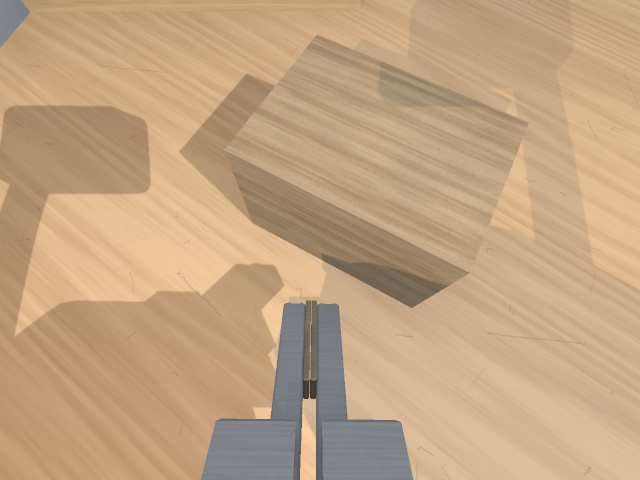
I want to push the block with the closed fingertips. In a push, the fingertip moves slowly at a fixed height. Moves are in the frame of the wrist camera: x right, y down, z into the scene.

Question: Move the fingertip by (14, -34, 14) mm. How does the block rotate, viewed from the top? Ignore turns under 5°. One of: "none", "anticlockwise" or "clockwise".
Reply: none

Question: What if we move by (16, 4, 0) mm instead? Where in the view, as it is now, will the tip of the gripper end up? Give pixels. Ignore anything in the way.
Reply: (358, 322)

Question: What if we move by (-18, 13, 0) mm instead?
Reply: (258, 347)
